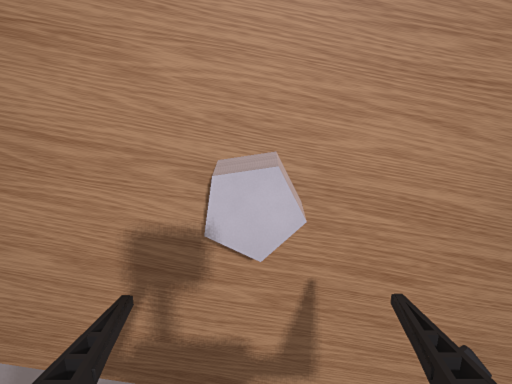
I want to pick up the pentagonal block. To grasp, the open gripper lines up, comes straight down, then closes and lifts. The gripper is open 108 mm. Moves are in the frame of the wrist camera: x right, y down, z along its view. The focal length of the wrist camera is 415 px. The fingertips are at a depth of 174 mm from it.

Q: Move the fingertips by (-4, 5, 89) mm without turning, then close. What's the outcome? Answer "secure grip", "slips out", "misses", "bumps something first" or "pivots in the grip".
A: misses

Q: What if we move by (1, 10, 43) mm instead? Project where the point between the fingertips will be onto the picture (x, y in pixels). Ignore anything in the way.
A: (262, 296)
